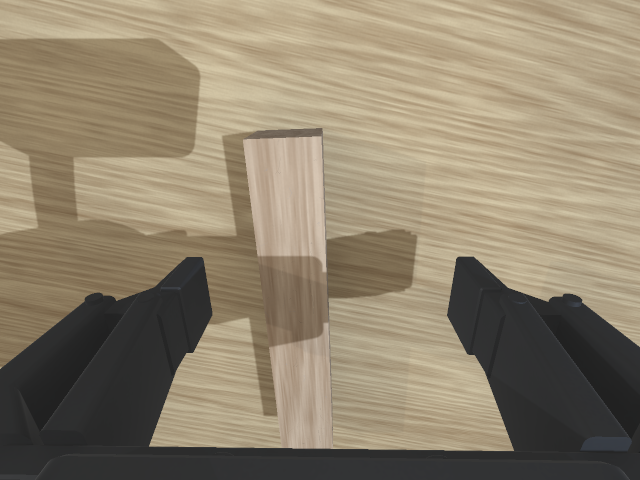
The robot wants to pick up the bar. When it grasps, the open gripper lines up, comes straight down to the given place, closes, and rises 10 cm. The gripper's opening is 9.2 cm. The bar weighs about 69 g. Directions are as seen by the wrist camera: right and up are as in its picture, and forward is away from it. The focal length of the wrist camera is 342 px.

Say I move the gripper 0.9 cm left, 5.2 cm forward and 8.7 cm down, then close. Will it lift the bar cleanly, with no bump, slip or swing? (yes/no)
yes

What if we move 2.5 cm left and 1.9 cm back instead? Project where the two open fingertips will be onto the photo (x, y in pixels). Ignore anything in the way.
(113, 295) and (397, 295)
